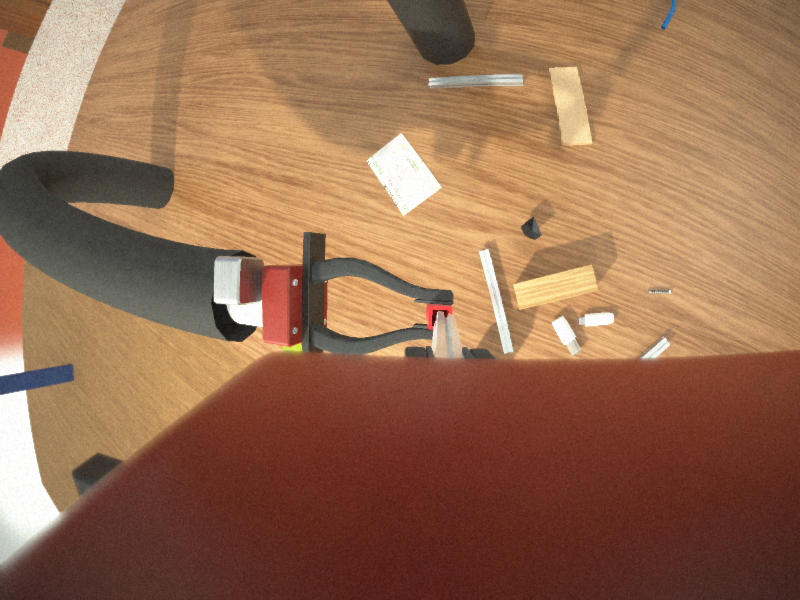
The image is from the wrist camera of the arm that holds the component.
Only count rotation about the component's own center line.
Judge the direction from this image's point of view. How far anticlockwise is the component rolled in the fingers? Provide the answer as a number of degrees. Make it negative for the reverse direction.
-12

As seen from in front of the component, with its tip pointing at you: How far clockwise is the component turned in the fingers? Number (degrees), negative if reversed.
-12
